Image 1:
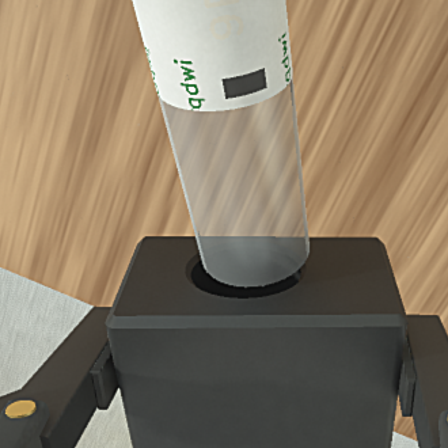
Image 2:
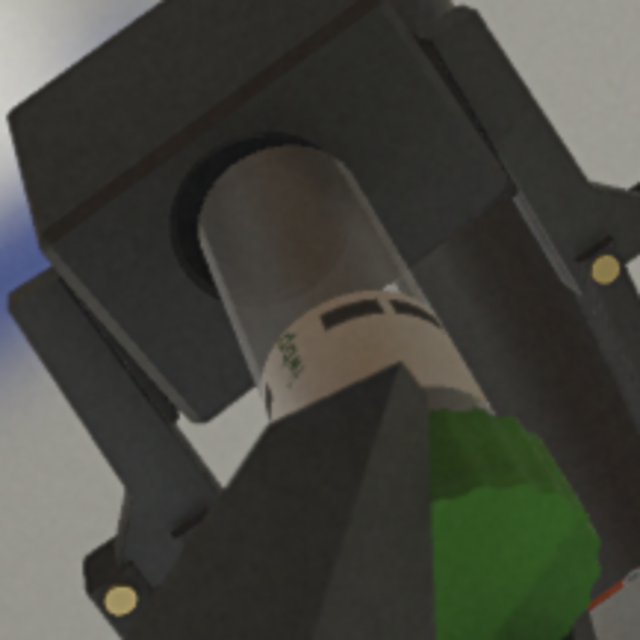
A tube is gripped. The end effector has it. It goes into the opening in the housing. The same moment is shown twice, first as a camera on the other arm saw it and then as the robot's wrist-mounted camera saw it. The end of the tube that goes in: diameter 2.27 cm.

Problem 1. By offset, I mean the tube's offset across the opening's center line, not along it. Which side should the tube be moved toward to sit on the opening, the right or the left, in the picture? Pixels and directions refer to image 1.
left
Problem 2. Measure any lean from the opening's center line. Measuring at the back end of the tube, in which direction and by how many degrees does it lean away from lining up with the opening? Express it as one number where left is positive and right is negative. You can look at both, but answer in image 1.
+7°
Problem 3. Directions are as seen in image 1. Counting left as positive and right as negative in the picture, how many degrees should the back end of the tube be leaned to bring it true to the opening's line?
-7°
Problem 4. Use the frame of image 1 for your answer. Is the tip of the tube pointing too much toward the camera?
No
